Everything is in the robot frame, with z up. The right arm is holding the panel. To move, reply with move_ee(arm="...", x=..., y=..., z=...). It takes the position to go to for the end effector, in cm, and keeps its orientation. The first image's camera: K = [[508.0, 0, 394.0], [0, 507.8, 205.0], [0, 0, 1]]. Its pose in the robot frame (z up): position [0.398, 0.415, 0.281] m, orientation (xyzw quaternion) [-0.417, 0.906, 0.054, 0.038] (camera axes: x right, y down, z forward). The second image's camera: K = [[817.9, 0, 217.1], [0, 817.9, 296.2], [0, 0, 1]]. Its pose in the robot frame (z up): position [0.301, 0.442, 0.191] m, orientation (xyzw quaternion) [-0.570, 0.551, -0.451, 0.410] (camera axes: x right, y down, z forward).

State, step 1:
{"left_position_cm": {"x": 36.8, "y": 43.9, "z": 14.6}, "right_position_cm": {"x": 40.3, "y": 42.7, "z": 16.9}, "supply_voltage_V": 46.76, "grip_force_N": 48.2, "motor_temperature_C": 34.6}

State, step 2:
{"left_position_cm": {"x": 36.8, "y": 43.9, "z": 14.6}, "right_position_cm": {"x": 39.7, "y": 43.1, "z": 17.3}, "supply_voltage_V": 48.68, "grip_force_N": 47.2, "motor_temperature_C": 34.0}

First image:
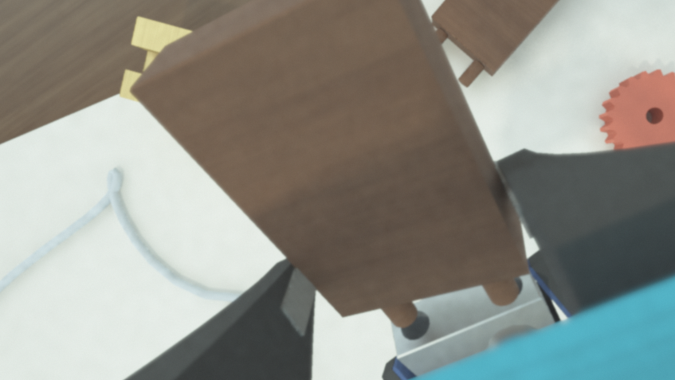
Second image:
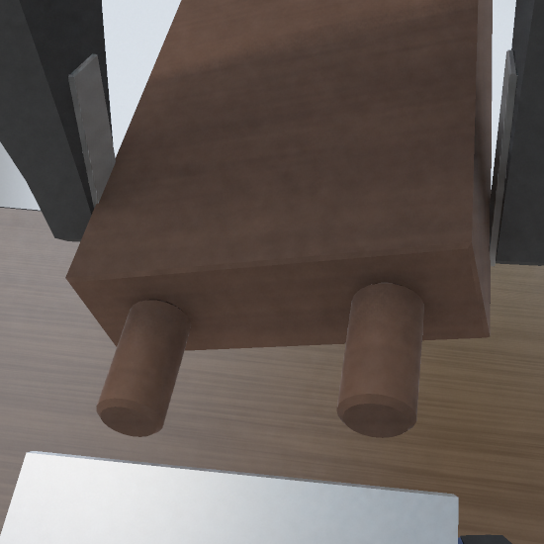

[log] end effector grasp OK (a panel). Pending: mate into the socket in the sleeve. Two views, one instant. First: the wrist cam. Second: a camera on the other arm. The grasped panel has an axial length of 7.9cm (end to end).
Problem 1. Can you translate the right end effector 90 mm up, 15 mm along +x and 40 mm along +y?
move_ee(arm="right", x=41.2, y=47.1, z=26.3)
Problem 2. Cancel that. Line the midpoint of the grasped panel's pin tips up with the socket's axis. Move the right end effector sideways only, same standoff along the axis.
move_ee(arm="right", x=39.9, y=43.0, z=17.1)
